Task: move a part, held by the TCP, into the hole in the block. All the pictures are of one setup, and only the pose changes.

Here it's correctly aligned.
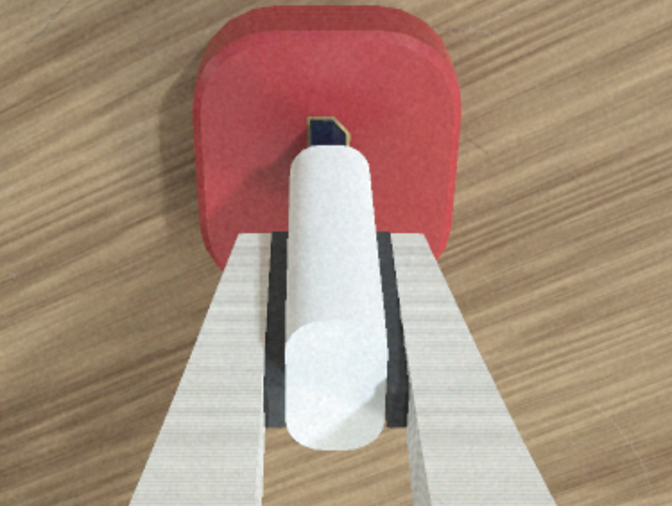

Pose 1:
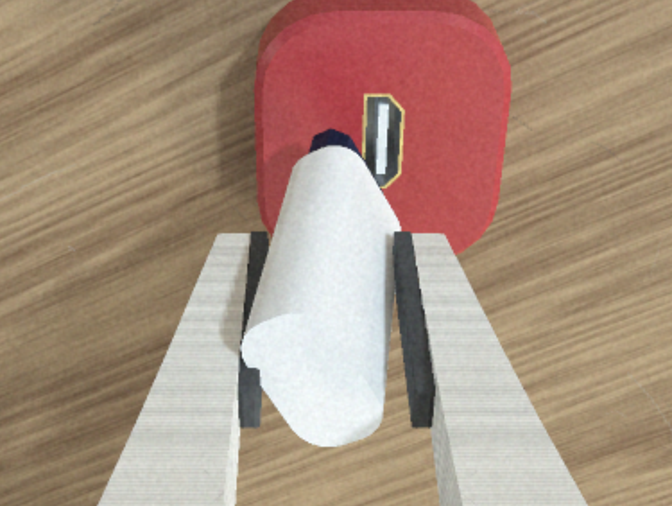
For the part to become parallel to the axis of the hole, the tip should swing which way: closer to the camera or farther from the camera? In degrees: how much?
2° closer
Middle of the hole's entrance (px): (382, 142)

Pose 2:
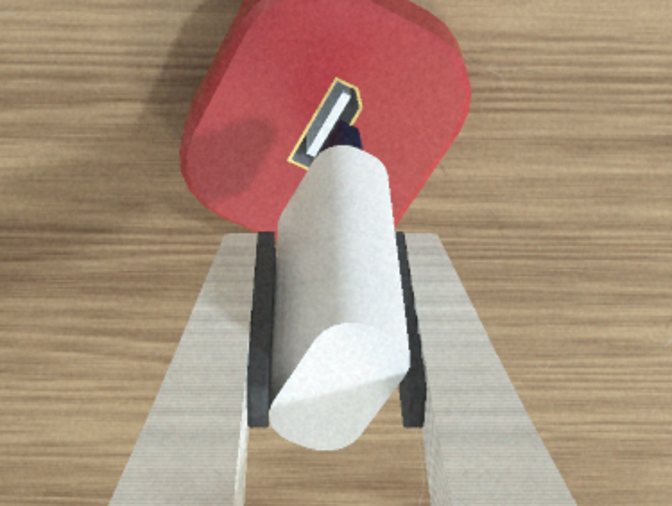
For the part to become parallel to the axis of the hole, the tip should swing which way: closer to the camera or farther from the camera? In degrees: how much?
0°
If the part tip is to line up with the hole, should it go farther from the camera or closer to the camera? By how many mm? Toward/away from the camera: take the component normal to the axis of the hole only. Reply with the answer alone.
0 mm
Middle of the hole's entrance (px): (328, 127)

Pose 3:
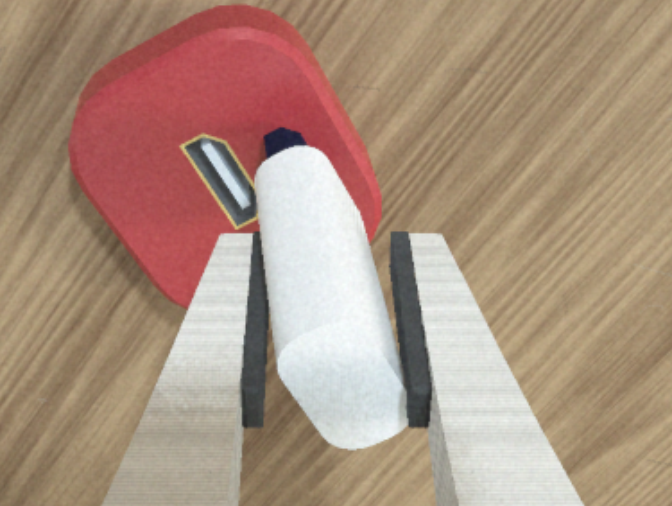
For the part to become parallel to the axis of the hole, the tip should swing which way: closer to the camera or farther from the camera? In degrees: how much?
2° farther
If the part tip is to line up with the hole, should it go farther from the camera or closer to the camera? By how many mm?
1 mm farther
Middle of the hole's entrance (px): (226, 179)

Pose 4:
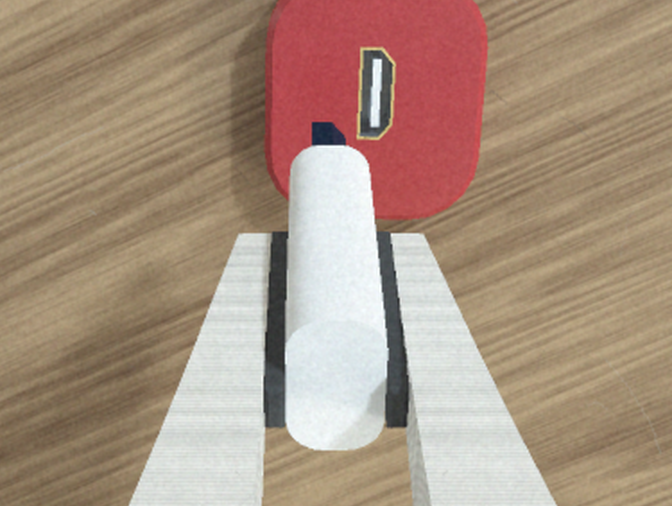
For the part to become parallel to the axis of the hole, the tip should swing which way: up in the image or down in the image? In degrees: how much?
13° down
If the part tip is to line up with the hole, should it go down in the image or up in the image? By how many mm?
4 mm up
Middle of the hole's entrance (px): (376, 94)

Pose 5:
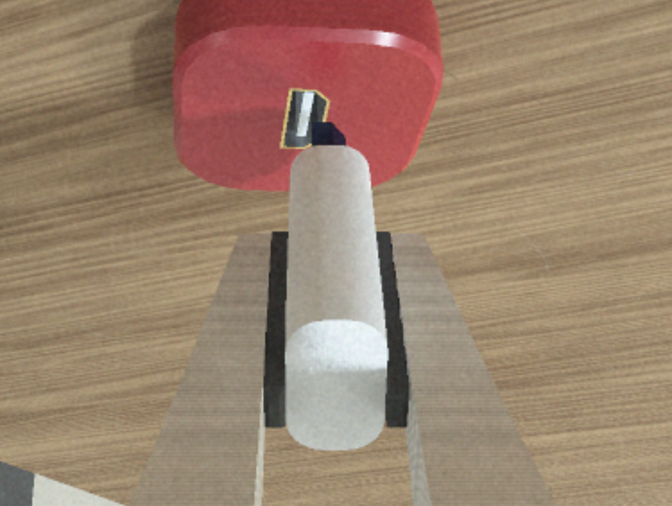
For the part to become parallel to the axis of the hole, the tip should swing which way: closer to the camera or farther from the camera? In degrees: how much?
31° closer
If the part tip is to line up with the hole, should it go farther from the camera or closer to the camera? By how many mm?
1 mm closer
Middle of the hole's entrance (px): (305, 120)

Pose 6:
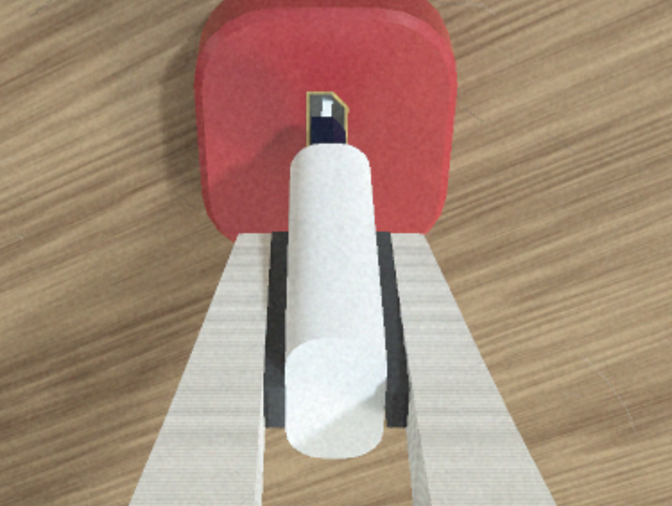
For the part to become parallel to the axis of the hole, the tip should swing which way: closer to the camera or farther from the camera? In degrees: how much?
1° closer
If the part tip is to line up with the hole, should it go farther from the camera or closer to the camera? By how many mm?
0 mm
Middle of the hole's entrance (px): (326, 139)

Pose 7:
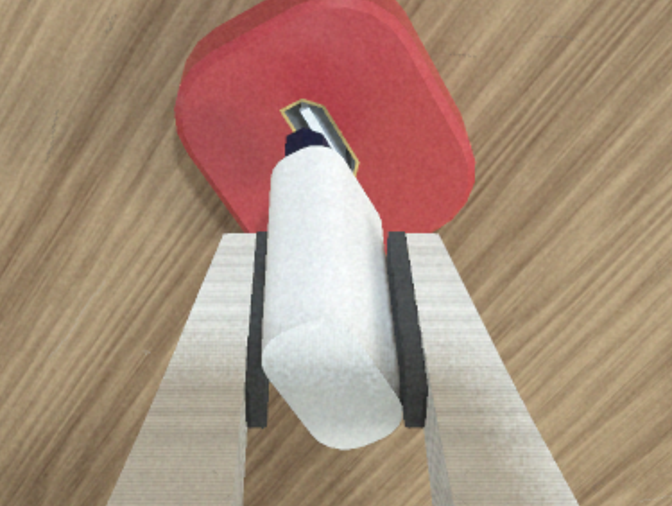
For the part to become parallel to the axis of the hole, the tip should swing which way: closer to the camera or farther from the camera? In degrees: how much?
0°
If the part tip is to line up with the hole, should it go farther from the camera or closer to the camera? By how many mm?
0 mm
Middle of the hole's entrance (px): (324, 143)
